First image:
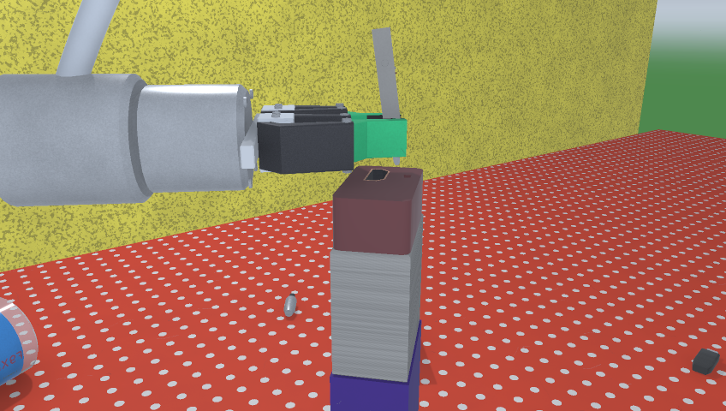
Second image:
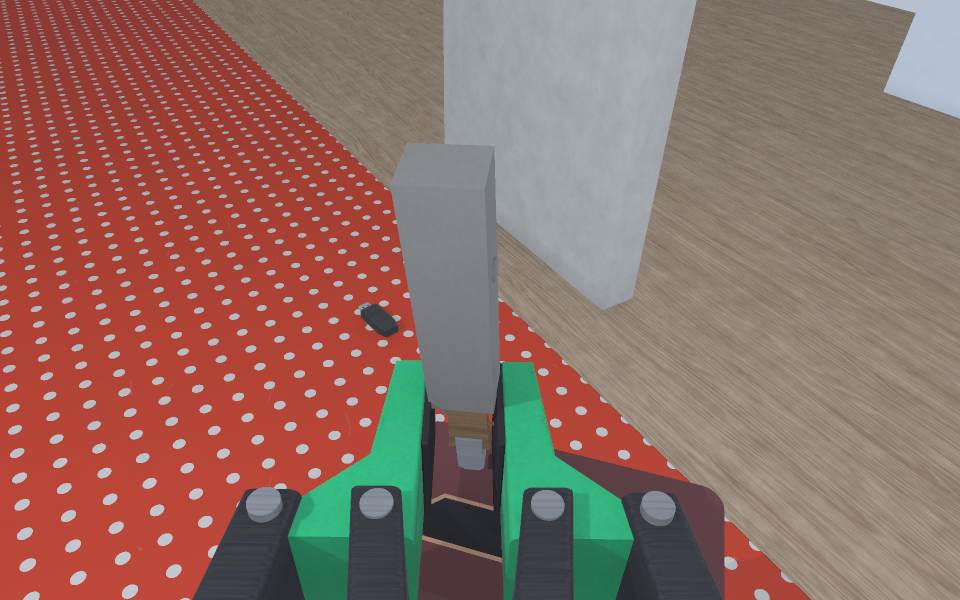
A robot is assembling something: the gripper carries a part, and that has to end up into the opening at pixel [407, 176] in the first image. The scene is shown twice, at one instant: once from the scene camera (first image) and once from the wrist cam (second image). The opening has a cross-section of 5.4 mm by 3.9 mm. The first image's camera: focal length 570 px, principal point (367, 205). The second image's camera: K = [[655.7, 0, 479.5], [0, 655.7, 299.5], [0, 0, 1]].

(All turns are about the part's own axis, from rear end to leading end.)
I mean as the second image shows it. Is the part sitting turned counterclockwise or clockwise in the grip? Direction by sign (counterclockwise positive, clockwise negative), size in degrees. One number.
-8.1
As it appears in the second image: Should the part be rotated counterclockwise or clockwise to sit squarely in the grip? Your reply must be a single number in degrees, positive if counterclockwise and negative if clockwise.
8.1
